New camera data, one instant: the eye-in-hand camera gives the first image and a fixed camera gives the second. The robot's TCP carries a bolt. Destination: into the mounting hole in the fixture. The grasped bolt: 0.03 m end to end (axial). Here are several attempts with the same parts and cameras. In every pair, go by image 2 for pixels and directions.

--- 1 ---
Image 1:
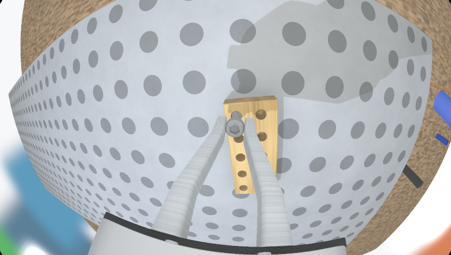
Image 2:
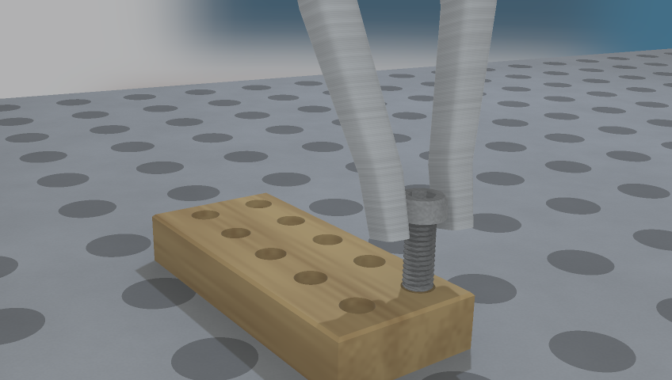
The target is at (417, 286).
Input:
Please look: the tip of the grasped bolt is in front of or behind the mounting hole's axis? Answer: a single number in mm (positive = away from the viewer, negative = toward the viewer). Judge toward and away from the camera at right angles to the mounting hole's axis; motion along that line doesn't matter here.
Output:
-0.1

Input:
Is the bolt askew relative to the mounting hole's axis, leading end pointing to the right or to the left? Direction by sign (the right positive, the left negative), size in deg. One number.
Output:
0.2
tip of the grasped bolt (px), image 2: (417, 285)
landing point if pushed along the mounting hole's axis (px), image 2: (417, 286)
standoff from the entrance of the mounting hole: 0.2 mm

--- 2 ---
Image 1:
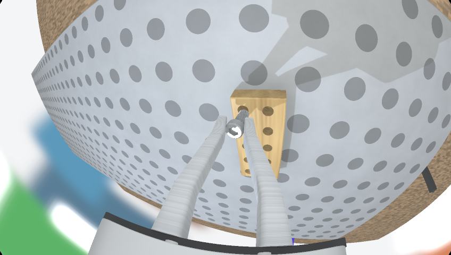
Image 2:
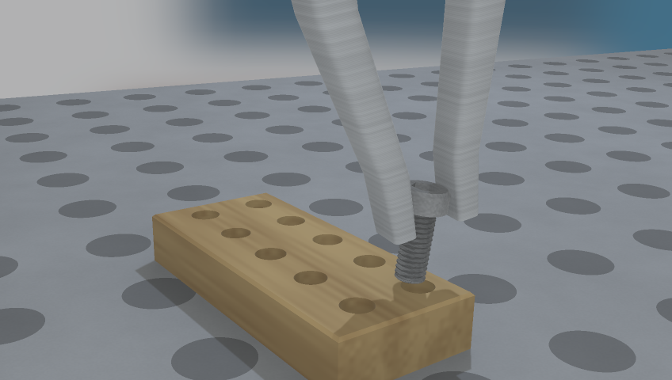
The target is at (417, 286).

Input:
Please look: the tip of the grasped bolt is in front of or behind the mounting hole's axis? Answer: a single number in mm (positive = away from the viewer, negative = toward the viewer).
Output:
0.4

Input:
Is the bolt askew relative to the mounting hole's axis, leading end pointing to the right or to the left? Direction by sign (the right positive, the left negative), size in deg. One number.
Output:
-6.7
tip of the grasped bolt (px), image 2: (409, 277)
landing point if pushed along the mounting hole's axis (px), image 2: (409, 284)
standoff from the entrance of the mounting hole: 2.5 mm

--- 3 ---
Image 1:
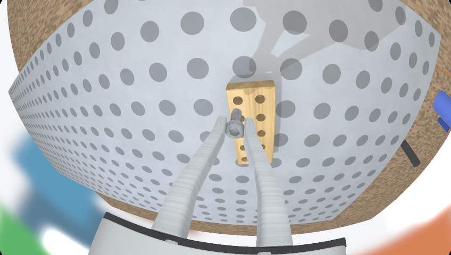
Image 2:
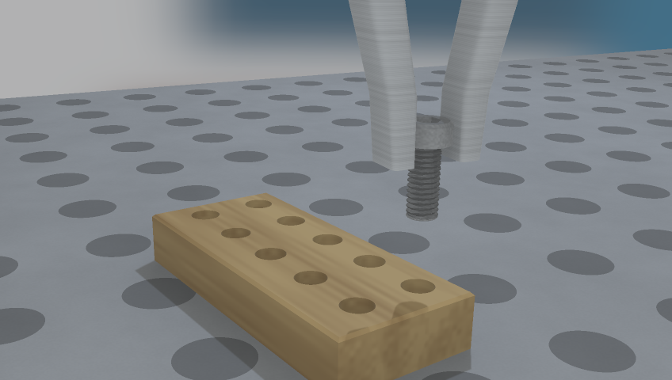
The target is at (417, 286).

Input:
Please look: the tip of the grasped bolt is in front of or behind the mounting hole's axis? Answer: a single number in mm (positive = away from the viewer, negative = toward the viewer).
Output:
0.0

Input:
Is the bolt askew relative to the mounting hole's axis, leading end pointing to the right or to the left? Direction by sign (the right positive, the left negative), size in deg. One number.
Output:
0.0
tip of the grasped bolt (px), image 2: (421, 216)
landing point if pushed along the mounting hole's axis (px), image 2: (417, 286)
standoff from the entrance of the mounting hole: 23.1 mm

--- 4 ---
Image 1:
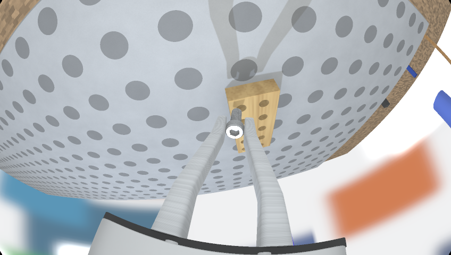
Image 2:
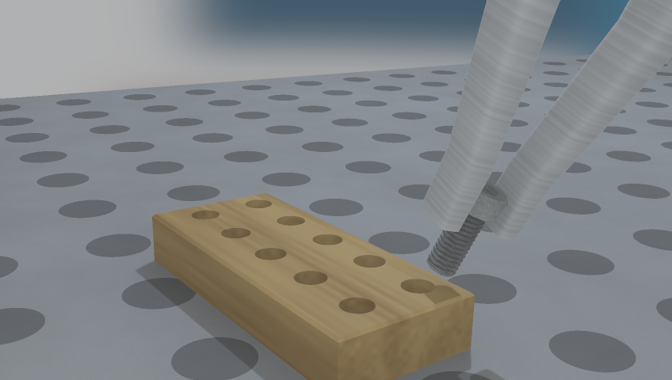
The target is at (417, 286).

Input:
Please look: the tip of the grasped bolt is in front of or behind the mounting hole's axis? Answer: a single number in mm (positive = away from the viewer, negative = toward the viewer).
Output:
1.5

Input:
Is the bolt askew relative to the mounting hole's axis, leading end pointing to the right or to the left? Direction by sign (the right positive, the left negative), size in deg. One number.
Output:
-23.5
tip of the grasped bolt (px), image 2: (440, 267)
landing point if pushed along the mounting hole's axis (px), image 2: (439, 285)
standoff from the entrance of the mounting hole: 6.2 mm

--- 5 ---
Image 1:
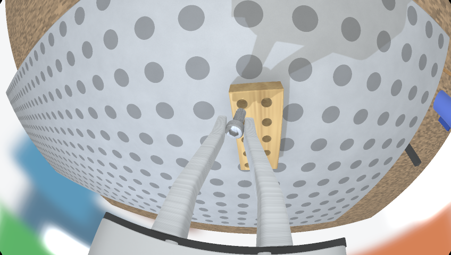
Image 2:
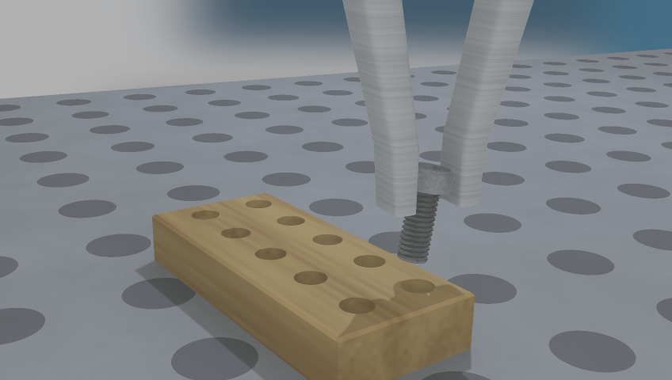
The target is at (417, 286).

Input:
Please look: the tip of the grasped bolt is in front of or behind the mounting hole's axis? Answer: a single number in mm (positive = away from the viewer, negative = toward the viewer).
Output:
3.9

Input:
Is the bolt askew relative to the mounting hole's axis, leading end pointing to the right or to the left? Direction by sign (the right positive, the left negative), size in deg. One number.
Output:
-7.4
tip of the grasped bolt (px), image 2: (411, 258)
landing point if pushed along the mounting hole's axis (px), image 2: (410, 280)
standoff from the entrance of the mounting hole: 7.4 mm

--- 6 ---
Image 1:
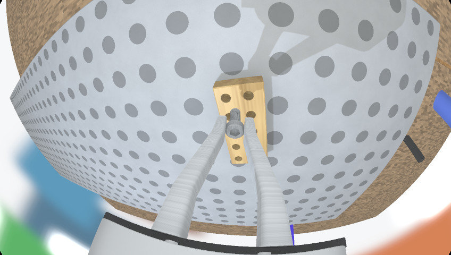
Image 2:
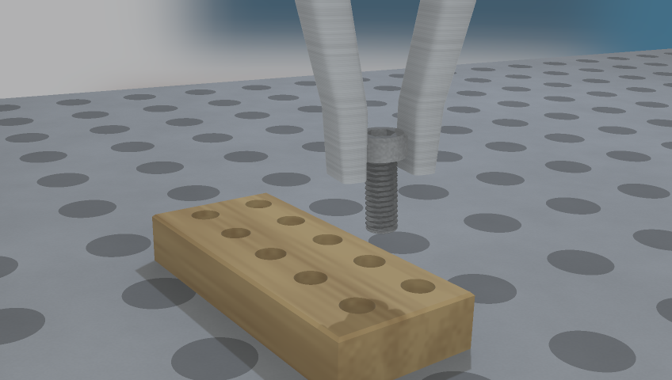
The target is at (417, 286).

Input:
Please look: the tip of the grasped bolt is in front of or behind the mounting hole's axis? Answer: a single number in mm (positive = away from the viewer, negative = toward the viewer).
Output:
-2.4

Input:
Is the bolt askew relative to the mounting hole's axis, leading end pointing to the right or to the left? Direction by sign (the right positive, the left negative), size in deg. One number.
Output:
2.6
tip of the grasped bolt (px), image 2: (381, 228)
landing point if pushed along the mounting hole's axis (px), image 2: (379, 287)
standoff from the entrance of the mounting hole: 19.4 mm
